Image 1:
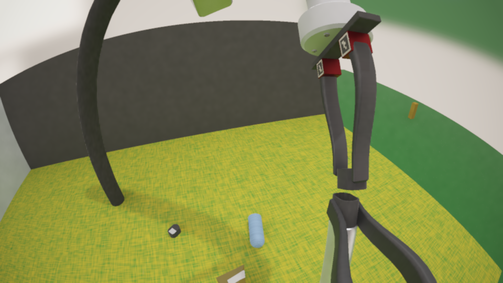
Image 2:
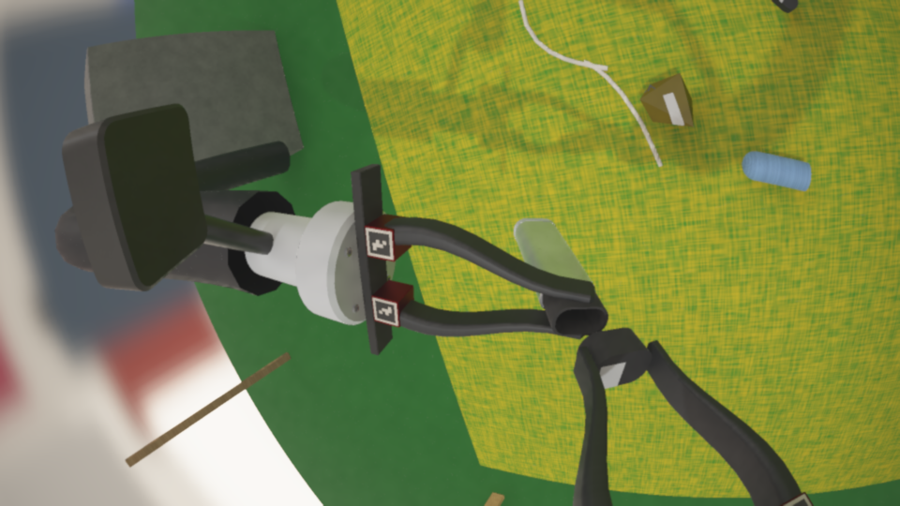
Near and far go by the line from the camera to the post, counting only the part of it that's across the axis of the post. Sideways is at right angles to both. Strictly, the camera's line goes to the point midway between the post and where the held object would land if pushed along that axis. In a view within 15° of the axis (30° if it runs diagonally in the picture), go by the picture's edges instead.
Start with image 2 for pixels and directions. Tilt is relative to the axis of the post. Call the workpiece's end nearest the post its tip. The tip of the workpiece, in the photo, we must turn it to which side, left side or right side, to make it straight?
right

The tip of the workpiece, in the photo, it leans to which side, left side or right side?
left

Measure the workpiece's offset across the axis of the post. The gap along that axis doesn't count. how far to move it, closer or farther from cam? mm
closer, 19.5 mm

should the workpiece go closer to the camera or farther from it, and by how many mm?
closer to the camera, 19.5 mm

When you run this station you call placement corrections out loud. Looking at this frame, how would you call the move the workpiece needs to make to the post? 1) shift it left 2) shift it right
1

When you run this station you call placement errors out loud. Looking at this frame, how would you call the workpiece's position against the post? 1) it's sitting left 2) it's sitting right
2

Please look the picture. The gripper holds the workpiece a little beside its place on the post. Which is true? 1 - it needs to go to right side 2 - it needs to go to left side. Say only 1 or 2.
2
